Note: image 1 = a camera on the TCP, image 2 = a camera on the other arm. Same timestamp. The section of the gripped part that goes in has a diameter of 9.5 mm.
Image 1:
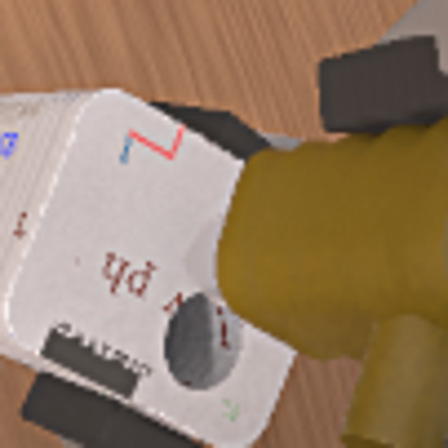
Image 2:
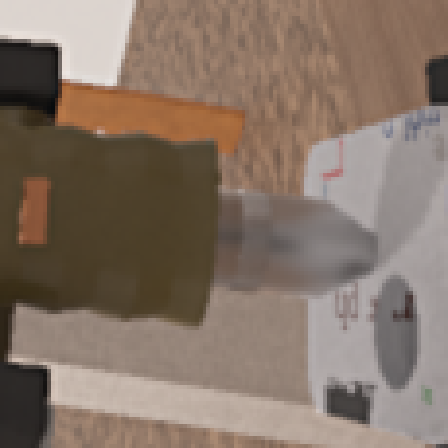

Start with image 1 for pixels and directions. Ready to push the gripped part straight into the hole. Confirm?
No. Tilt the gripped part's tail end 7.1° toward the bottom of the picture, pivoting on its tip. Move the gripped part 8 mm toward the bottom of the picture and 3 mm further from the camera. Then slide it straight in.

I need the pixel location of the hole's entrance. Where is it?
(203, 341)

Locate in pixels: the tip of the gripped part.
(199, 262)

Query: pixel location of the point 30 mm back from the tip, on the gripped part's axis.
(376, 249)

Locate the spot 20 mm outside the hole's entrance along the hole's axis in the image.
(312, 369)

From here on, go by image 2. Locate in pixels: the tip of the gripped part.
(371, 254)

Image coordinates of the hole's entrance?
(395, 332)

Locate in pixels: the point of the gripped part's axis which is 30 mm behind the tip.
(78, 223)

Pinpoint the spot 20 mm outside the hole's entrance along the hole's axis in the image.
(199, 338)

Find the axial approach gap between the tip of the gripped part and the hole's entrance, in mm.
0 mm

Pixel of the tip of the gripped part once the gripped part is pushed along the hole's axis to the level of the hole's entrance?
(375, 254)

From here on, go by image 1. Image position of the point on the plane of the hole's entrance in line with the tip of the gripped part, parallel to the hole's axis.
(197, 262)
